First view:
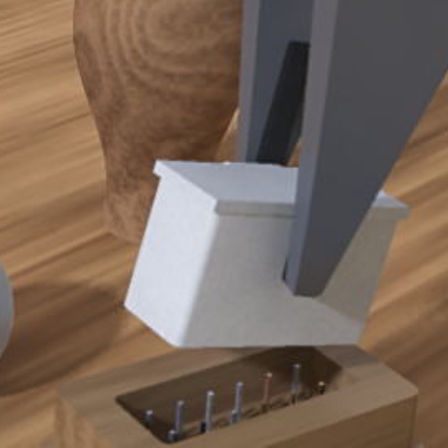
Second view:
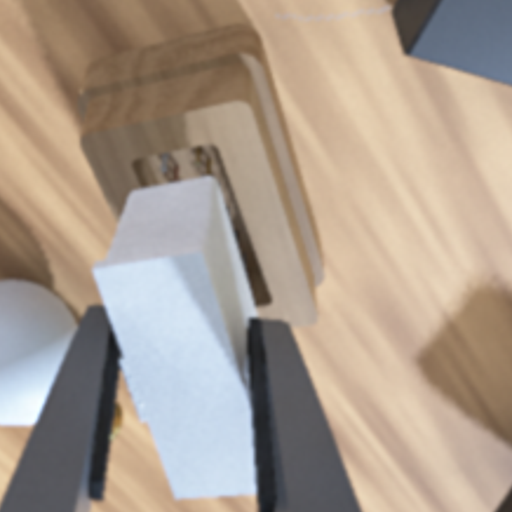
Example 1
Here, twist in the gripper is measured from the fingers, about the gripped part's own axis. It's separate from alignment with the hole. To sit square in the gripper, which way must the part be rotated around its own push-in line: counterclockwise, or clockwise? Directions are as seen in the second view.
It must be rotated clockwise, by 19 degrees.
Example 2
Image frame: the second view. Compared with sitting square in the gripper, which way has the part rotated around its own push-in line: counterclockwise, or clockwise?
It has rotated counterclockwise, by 19 degrees.
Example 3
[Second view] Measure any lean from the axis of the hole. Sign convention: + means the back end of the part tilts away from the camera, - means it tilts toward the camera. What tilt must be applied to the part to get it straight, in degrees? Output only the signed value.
+14
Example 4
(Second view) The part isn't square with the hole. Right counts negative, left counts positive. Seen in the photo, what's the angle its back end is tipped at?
4°
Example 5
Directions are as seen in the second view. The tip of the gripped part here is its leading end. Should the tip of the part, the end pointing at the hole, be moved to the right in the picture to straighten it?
No
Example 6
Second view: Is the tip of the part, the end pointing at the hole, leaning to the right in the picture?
Yes
